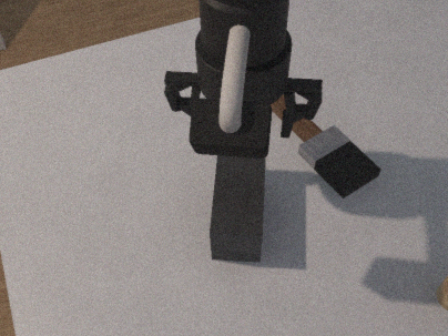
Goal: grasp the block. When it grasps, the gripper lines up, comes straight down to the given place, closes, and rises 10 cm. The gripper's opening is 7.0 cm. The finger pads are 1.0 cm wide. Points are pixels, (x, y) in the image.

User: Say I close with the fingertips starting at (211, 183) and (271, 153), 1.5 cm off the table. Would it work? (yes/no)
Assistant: no
